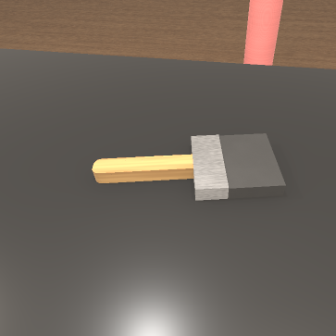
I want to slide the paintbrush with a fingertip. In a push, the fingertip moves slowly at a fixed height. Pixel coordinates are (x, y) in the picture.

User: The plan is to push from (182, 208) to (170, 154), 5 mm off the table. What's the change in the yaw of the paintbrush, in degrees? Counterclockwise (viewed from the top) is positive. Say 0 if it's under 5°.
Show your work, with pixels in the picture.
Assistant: In the picture, it goes mostly up.
The center of mass is at (206, 165).
The push's line passes left of the center of mass.
Pushing up, left of the center of mass, turns it clockwise.
Answer: -44
